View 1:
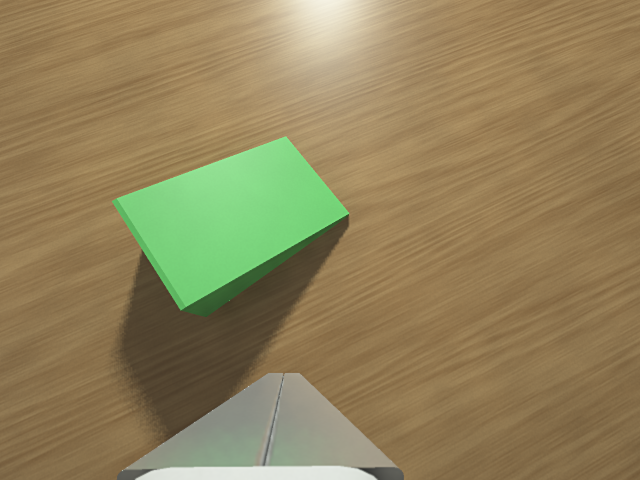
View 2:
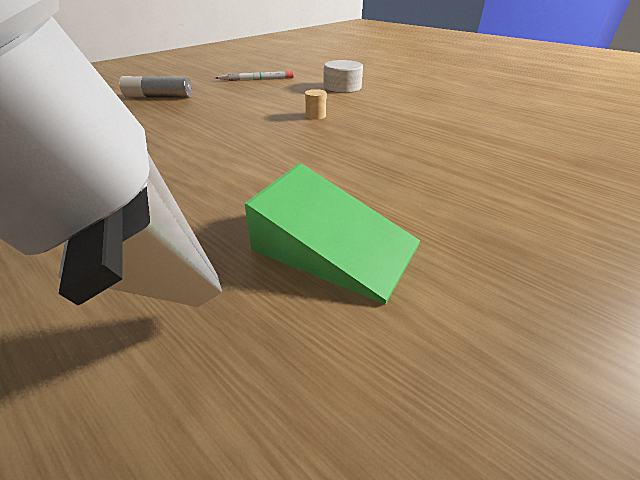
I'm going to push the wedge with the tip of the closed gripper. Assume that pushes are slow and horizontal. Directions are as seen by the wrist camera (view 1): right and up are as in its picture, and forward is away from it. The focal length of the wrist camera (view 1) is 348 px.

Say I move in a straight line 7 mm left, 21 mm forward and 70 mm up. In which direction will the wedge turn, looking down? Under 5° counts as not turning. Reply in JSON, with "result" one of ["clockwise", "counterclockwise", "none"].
{"result": "counterclockwise"}
